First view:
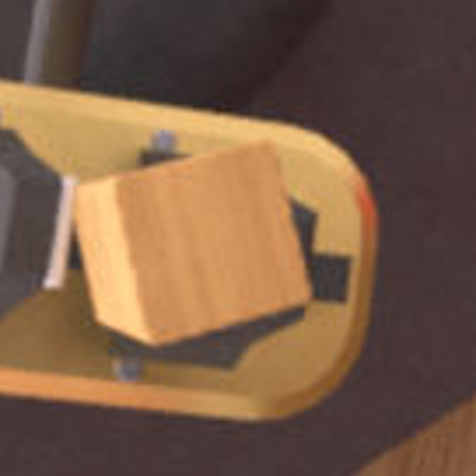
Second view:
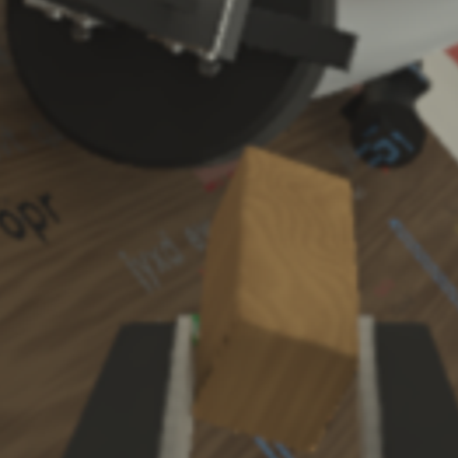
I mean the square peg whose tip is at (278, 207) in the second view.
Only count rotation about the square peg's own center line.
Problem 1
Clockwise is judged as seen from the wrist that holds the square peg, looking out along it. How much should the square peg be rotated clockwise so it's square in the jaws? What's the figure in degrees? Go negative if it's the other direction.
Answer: -22.2

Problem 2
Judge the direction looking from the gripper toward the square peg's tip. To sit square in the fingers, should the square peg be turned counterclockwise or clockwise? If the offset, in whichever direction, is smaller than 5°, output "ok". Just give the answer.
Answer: Counterclockwise

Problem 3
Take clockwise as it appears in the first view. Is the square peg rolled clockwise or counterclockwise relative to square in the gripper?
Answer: Counterclockwise
